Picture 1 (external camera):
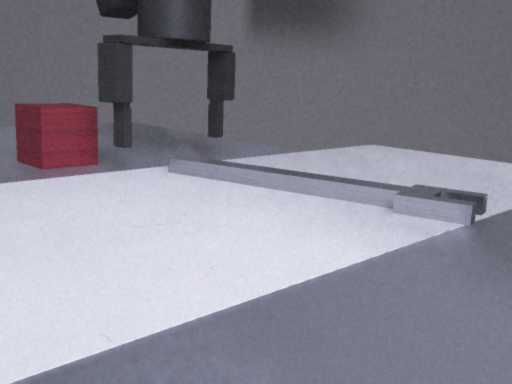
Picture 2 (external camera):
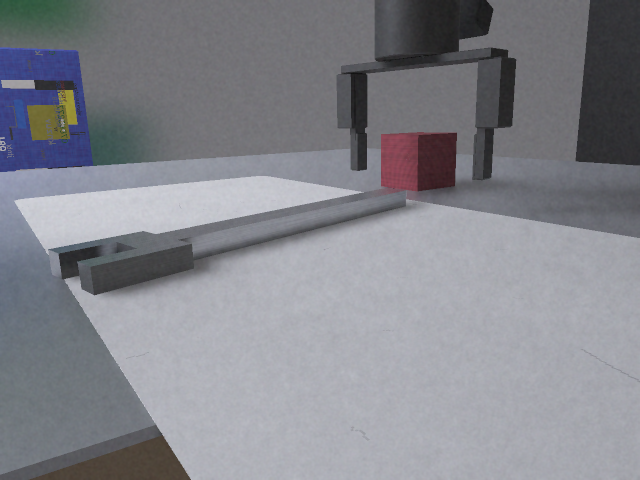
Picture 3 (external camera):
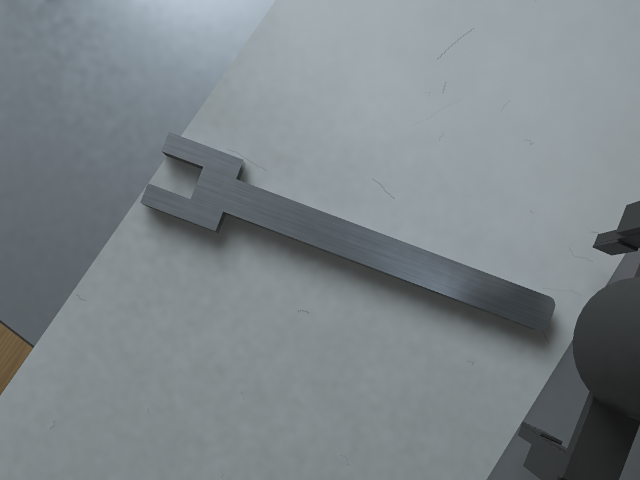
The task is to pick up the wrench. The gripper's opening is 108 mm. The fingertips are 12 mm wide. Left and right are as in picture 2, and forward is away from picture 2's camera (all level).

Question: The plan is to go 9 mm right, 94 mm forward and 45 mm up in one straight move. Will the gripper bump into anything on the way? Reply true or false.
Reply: false
